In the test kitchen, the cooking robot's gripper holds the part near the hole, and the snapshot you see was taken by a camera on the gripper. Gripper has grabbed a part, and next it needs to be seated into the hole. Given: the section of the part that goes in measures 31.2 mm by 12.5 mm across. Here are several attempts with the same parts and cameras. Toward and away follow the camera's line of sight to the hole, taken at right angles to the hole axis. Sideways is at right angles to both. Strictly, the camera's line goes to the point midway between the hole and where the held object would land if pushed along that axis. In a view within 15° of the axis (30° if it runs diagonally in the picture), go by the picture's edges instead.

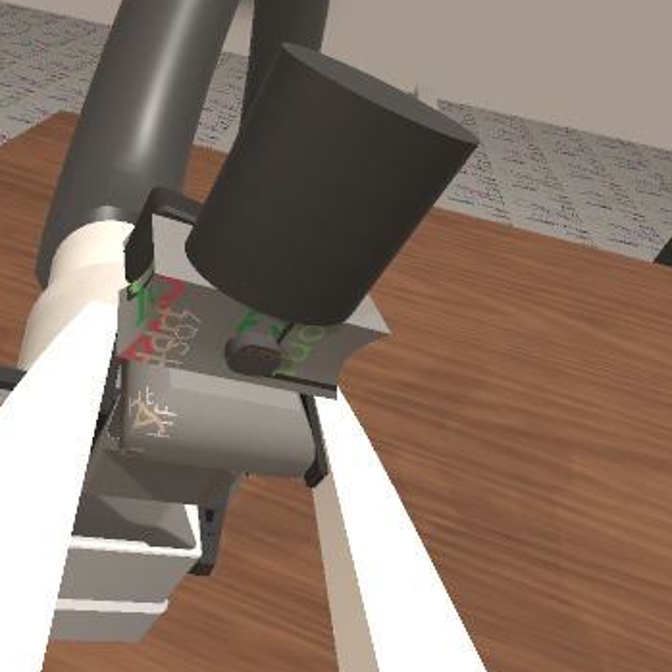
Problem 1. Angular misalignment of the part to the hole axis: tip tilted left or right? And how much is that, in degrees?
0 degrees

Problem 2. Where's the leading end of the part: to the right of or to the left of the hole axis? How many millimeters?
1.9 mm left

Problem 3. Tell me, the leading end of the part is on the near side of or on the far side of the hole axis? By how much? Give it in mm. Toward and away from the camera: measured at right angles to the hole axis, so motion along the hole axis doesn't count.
1.6 mm to the near side

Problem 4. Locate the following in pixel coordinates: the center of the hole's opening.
[133, 516]

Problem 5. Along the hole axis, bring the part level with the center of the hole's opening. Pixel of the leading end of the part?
[123, 517]

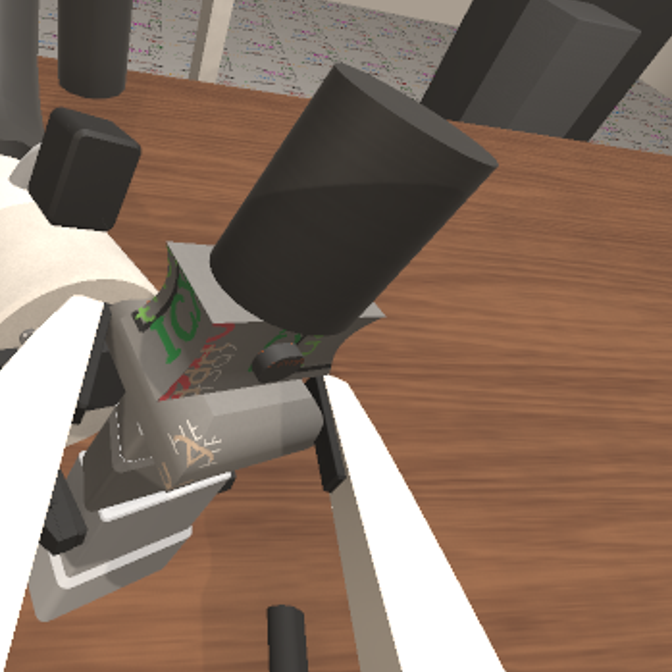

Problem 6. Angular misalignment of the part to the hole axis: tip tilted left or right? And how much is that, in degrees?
3 degrees left

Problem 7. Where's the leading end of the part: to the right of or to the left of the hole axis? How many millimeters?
3.0 mm left

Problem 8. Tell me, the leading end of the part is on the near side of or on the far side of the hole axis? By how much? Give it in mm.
4.8 mm to the near side

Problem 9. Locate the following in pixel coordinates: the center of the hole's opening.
[159, 464]

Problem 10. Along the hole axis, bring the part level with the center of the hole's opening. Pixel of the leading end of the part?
[138, 471]

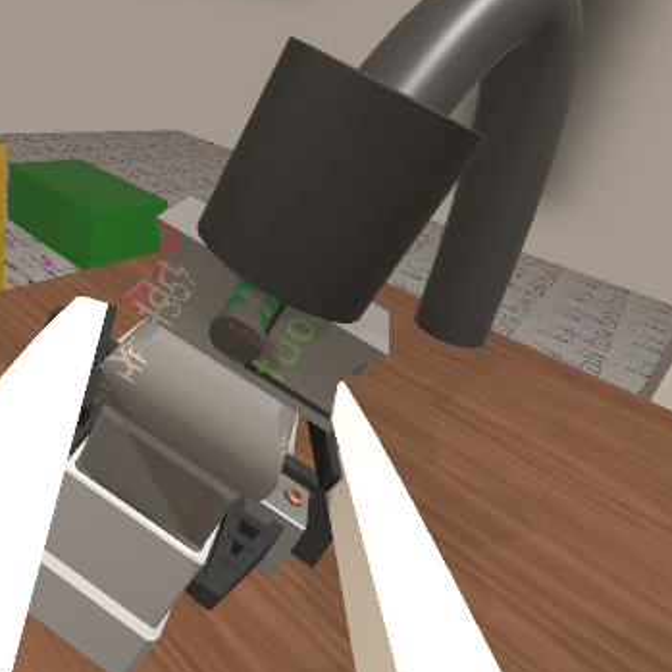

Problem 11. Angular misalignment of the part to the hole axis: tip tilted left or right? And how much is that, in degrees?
0 degrees

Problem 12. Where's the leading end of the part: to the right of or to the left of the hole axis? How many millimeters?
0.1 mm left

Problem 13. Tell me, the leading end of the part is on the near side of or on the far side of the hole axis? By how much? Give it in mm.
0.0 mm

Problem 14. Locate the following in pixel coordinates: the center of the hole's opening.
[148, 486]

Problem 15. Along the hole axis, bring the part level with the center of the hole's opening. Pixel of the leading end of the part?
[147, 486]

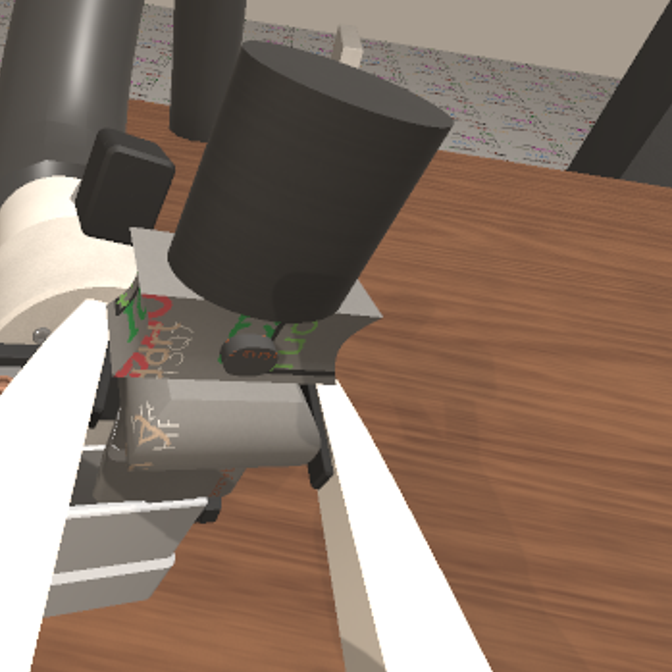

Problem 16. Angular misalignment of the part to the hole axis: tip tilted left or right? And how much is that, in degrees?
2 degrees right

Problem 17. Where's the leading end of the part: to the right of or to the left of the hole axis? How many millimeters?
5.7 mm right

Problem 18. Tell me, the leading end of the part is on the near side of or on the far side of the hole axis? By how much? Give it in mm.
2.5 mm to the far side

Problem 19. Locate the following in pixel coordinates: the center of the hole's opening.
[130, 475]

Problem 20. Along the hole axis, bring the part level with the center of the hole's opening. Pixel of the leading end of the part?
[157, 479]

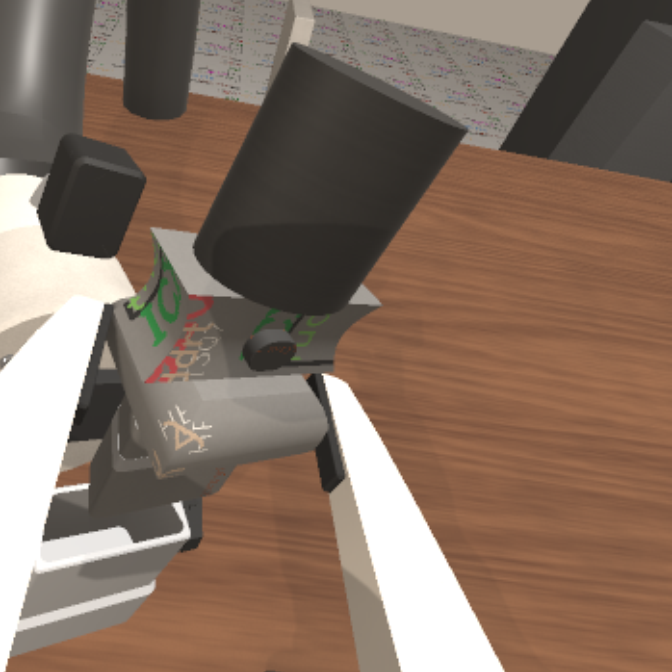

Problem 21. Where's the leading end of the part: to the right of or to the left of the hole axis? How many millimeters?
2.6 mm right

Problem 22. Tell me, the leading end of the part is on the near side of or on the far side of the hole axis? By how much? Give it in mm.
6.0 mm to the far side

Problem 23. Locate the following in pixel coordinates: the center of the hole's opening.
[112, 515]

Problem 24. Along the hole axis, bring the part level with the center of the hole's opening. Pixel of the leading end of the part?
[136, 500]
